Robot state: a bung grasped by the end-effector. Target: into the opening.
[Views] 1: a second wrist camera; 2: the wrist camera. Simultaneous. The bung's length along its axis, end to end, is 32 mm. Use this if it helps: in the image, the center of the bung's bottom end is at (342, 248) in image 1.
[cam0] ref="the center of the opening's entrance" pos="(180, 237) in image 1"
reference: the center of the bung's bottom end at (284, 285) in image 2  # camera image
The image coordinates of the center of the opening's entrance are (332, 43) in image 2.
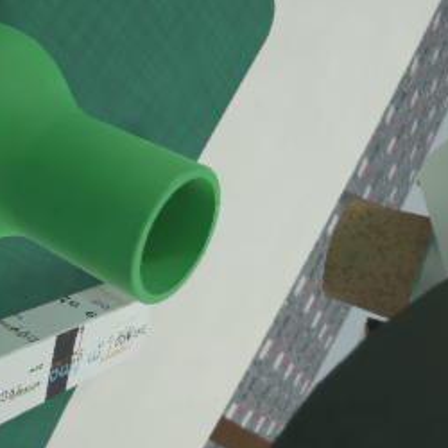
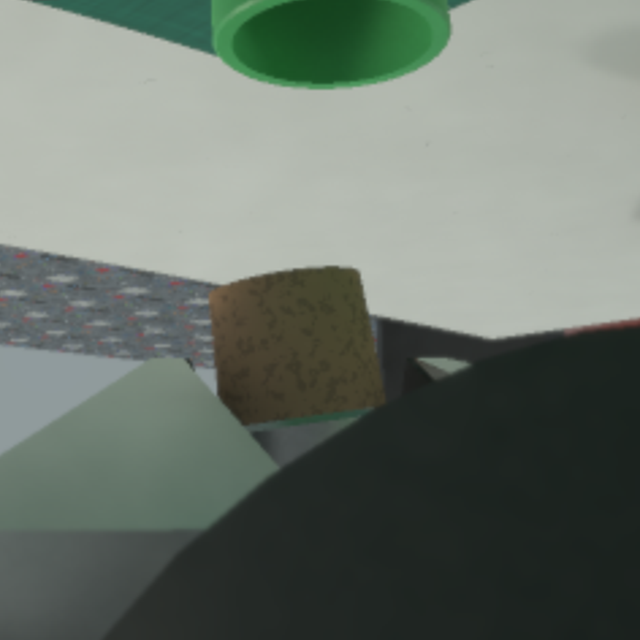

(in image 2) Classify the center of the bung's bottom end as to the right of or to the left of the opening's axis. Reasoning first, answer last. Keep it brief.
Leading end at (284, 285), opening at (332, 43)
Gap along the axis ≈ 23.4 mm
Pushed straight in, it lands at (278, 136)
Its miss has a component of 60.2 px left
Scale that way ≈ 7.19 px/mm
Offset = 60.2 / 7.19 = 8.4 mm
Final answer: left
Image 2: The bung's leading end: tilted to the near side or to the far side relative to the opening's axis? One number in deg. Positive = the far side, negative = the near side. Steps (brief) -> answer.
If it were straight, the bung would be seen about 78° from end-on
It's seen about 80° from end-on
Its rear end leans 80 - 78 = 2° to the far side, so its leading end points to the near side
Final answer: -2
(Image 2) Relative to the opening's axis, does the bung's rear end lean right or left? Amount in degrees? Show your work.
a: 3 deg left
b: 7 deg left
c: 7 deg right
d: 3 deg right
Leading end at (284, 285)
20 mm back along its center line: (303, 419)
If it were straight, that would be at (286, 420)
The difference has a component of 17.0 px right
At about 6.84 px/mm, that's 17.0 / 6.84 = 2.5 mm
Its rear end leans asin(2.5 / 20) = 7° that way, so its leading end points left
Final answer: c
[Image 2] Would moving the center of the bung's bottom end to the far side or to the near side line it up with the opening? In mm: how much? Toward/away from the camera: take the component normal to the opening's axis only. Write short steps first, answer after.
Image 2: leading end at (284, 285), opening at (332, 43)
Image 1: leading end at (342, 248), opening at (180, 237)
Let g be the gap along the axis, d the offset away from image 2's camera, and s the offset to the right in image 2
s ≈ -8.4 mm
In image 2 it looks 34.8 mm out along the axis: 0.9 g + 0.43 d + 0.02 s = 34.8
In image 1 it looks -13.8 mm across the axis (down is positive): -0.64 d - 0.77 s = -13.8
Solving: g = 23.7 mm, d = 31.7 mm
Final answer: 31.7 mm to the near side
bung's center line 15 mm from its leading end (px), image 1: (404, 267)
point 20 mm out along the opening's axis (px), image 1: (268, 280)
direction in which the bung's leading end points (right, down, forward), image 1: [-0.88, -0.26, 0.39]
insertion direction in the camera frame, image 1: [-0.85, -0.38, 0.35]
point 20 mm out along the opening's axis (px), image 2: (344, 198)
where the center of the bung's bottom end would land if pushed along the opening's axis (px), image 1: (254, 209)
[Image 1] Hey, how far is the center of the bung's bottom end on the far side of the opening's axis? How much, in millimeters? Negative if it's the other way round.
30.6
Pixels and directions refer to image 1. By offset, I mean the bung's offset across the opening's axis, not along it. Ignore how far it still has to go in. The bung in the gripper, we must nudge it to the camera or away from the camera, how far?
To the camera, 30.6 mm.
